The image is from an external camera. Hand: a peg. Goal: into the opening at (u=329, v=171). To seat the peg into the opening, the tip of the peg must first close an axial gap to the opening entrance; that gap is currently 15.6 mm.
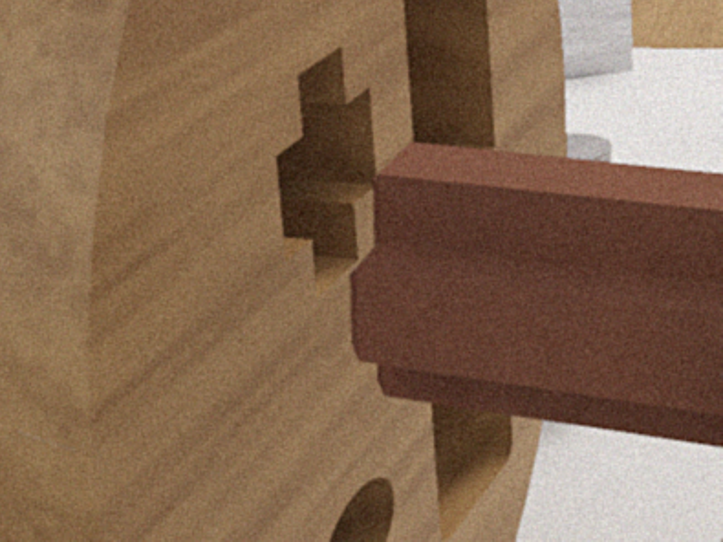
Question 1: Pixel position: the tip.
[387, 267]

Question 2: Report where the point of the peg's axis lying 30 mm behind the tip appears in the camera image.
[706, 307]

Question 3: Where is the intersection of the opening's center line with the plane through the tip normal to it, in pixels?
[465, 180]

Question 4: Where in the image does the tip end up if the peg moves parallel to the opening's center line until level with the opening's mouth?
[241, 254]

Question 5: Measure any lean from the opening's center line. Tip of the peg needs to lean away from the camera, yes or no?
Yes

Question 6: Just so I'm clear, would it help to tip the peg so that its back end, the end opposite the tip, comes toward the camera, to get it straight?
Yes

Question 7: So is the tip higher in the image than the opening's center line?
no

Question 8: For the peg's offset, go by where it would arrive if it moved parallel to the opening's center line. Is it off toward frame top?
No

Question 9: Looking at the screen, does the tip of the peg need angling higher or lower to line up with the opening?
Lower

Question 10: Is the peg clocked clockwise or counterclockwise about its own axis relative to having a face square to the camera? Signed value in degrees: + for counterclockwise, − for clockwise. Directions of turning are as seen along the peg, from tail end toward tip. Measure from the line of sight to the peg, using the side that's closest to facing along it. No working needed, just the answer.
24.2

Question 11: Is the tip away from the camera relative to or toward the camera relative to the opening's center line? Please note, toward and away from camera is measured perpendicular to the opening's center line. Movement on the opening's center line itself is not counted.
toward

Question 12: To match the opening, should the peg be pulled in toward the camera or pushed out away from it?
Pushed out
